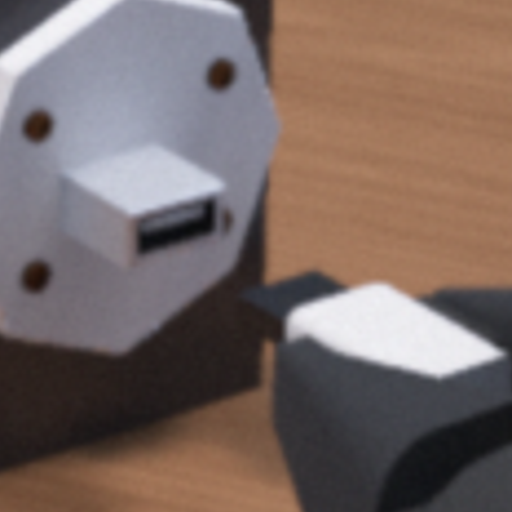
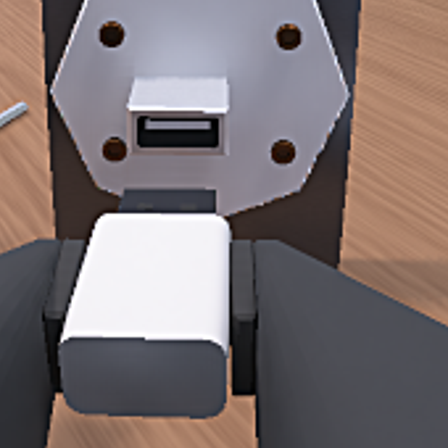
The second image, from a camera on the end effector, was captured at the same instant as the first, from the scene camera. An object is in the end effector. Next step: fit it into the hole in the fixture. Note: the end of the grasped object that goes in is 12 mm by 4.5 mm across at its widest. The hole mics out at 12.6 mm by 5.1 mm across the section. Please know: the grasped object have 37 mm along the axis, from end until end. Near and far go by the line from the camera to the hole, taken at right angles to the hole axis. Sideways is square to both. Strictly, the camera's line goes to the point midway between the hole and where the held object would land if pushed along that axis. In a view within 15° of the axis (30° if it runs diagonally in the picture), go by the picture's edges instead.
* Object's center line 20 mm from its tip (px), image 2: x=157, y=283
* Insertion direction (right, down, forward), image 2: [0.00, -0.38, 0.93]
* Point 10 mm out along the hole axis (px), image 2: x=175, y=159
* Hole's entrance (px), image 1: x=176, y=226
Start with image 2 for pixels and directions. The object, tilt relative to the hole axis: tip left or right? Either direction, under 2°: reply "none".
none
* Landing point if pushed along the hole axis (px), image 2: x=176, y=140
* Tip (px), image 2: x=170, y=203
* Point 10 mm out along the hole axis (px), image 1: x=224, y=254
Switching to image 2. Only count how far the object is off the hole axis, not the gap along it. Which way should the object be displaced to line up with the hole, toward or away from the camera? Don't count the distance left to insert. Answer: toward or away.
toward
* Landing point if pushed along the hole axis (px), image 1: x=175, y=236
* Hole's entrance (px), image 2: x=177, y=132
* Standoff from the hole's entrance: 21.3 mm
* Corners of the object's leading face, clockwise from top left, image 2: x=123, y=187, x=216, y=188, x=216, y=219, x=125, y=218
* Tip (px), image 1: x=277, y=296
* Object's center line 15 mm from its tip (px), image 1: x=349, y=339
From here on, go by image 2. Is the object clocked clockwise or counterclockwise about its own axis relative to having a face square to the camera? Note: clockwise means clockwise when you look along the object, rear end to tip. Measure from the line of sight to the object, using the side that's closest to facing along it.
Counterclockwise
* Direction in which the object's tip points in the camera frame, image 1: [-0.60, -0.21, 0.77]
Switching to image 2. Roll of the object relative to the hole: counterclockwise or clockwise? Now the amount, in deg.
1° counterclockwise
